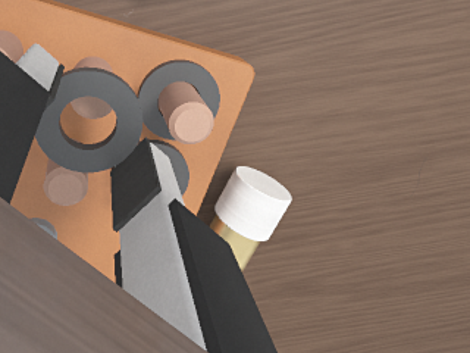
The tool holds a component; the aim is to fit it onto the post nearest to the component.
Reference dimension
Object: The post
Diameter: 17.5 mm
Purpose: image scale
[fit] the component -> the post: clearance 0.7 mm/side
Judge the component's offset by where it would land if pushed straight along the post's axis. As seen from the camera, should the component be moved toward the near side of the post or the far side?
near

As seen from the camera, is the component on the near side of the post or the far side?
far

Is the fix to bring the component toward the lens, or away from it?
Toward the lens, 2 mm.

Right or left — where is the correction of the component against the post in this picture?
Right
